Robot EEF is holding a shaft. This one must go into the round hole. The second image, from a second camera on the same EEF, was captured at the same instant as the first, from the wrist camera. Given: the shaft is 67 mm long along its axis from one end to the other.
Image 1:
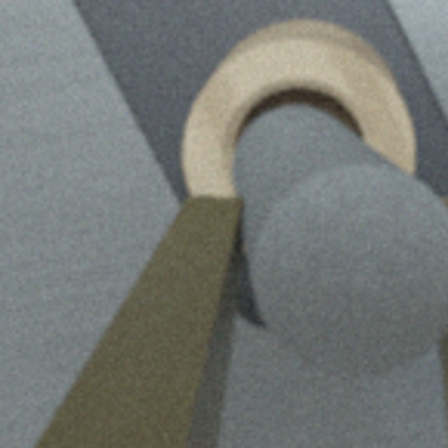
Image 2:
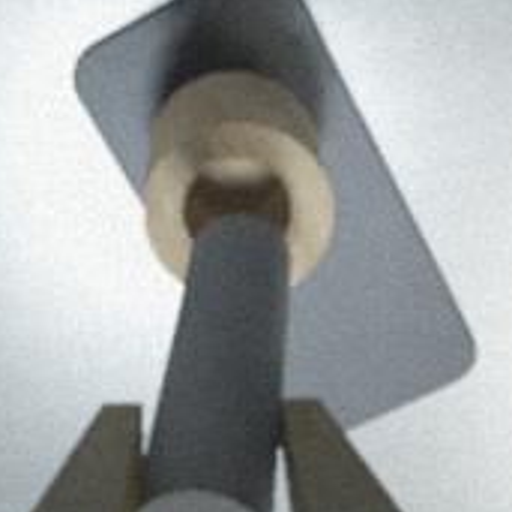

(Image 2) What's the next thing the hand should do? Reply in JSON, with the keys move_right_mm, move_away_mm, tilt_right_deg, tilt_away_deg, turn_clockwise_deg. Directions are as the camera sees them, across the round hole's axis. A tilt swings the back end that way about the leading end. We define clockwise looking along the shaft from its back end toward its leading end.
{"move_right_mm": 0.0, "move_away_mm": -1.2, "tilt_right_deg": 6, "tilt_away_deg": -5, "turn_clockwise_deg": 0}
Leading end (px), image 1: (295, 169)
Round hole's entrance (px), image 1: (299, 154)
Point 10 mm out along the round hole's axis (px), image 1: (297, 168)
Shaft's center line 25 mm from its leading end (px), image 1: (312, 196)
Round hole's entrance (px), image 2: (237, 215)
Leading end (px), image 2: (240, 260)
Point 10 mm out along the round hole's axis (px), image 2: (238, 238)
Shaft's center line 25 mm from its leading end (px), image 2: (228, 345)
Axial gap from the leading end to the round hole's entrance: 16 mm
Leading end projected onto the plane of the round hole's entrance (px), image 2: (237, 221)
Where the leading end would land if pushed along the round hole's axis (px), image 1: (298, 146)
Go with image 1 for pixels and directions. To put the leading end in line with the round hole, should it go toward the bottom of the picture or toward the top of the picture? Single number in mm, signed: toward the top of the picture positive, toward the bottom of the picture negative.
-1
